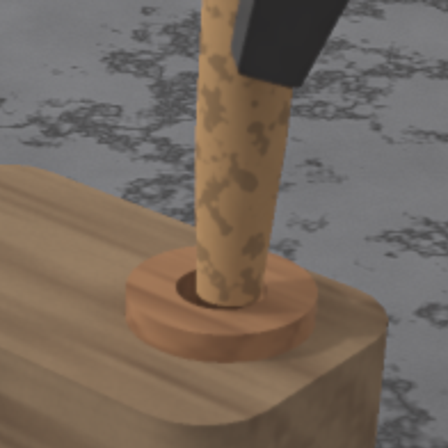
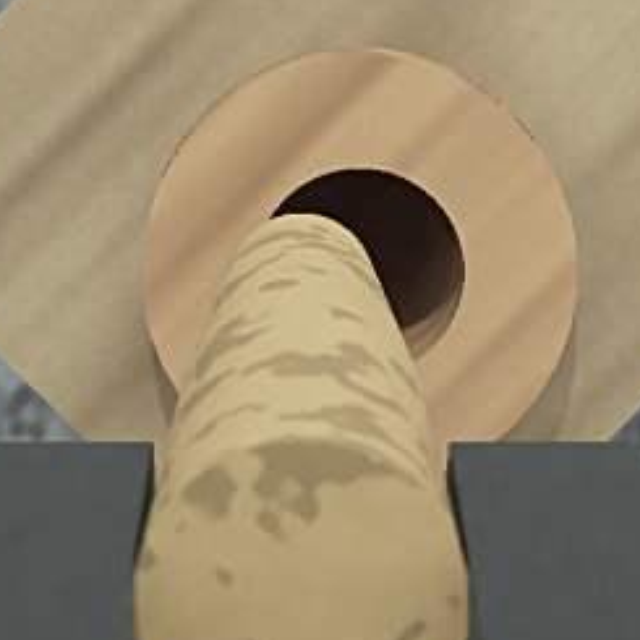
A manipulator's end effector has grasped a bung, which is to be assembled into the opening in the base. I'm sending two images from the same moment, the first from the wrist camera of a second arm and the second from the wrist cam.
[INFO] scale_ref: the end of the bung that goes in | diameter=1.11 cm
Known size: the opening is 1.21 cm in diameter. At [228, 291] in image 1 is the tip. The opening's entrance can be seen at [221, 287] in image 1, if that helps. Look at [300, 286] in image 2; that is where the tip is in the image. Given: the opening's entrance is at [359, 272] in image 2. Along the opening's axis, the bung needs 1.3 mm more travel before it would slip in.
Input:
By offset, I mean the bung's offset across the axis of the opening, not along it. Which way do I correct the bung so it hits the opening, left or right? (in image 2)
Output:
right

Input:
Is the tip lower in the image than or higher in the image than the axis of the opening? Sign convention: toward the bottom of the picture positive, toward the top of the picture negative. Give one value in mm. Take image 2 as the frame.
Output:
1

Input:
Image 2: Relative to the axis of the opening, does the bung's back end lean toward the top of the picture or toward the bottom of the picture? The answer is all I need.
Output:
Down
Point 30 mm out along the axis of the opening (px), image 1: [230, 61]
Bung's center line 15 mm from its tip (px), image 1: [237, 180]
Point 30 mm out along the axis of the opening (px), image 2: [379, 434]
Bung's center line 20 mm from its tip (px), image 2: [300, 402]
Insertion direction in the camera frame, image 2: [0.00, -0.04, 1.00]
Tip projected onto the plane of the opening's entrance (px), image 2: [301, 281]
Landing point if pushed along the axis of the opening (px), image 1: [228, 300]

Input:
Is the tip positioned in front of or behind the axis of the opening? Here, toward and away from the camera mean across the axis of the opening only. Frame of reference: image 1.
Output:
In front

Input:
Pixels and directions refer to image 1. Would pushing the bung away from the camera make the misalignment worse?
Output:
No
